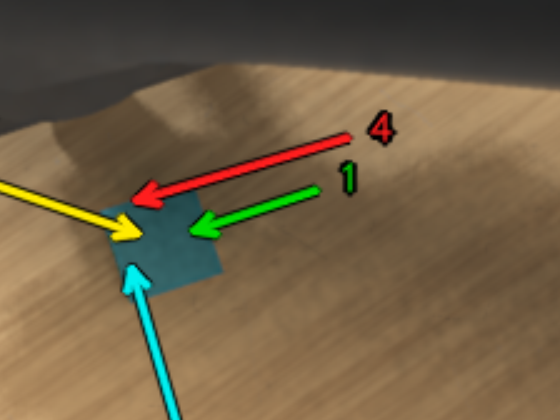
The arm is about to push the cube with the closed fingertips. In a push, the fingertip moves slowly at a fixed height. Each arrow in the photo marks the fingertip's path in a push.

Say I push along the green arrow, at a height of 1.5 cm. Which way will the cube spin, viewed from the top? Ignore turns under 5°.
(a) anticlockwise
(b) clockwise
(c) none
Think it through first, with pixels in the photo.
The push goes from (315, 190) to (194, 230).
In the photo, it goes mostly left.
The center of mass is at (159, 242).
The push's line passes through the center of mass.
Pushing left, through the center of mass, slides it with almost no turn.
Answer: c
